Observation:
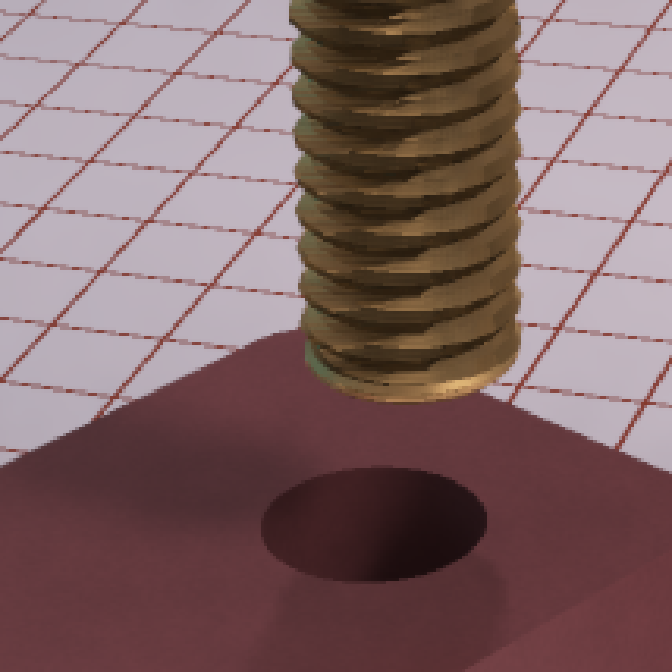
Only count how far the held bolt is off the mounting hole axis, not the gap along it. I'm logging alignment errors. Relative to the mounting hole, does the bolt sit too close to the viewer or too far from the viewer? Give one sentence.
It sits too close to the viewer.
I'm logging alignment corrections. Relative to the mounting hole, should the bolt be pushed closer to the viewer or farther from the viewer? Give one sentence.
It should be pushed farther from the viewer.
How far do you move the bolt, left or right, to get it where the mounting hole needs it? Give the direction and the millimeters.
4.0 mm left
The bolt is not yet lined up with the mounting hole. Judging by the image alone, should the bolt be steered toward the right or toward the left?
Toward the left
